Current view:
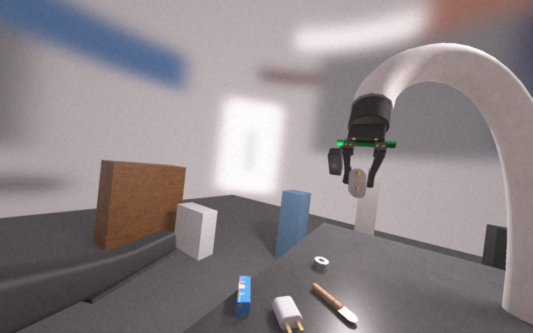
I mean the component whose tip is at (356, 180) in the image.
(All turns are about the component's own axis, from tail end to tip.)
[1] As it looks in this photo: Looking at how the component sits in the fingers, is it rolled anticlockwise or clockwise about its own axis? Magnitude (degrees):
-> Anticlockwise, 5°
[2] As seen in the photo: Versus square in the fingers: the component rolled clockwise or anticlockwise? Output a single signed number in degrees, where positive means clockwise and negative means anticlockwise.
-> -5
